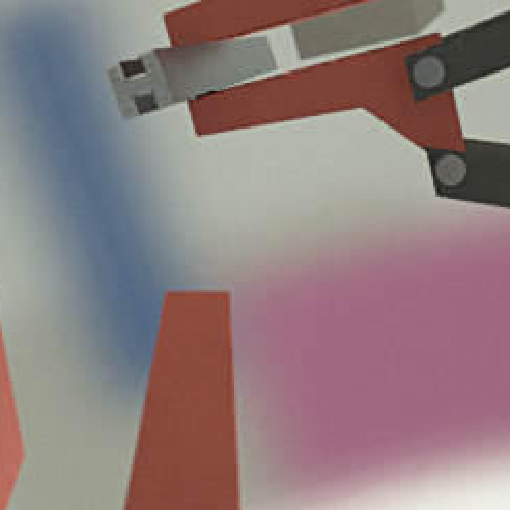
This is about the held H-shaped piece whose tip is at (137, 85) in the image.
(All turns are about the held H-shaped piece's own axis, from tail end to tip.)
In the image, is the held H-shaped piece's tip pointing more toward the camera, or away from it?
toward
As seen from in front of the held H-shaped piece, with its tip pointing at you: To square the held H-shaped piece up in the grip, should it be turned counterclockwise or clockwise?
clockwise
